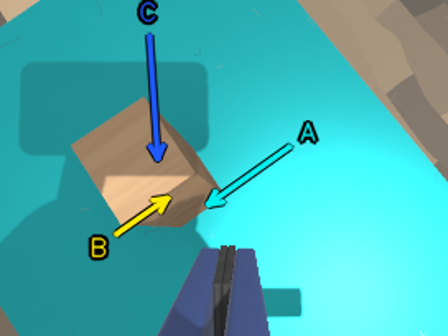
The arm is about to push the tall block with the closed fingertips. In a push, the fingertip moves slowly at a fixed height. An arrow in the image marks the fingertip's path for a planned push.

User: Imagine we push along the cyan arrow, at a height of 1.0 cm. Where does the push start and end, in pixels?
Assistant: From (289, 146) to (208, 204)

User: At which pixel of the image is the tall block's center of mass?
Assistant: (166, 176)

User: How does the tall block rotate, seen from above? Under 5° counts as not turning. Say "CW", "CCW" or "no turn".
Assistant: CW
